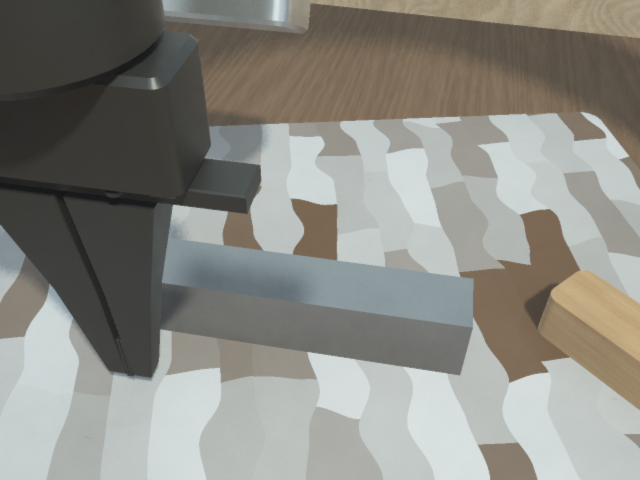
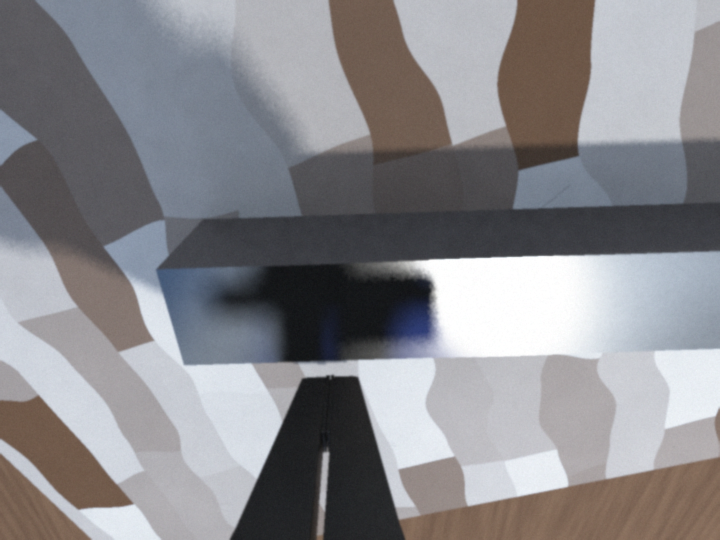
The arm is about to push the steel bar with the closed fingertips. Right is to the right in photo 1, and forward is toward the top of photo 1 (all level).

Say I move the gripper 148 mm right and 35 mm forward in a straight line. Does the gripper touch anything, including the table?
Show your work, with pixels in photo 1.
Path of the gripper's tip: (134, 367) to (522, 299)
Height above the table: 8 mm to 8 mm
After 52 mm, a finger hits the steel bar at (249, 294).
Answer: Yes.
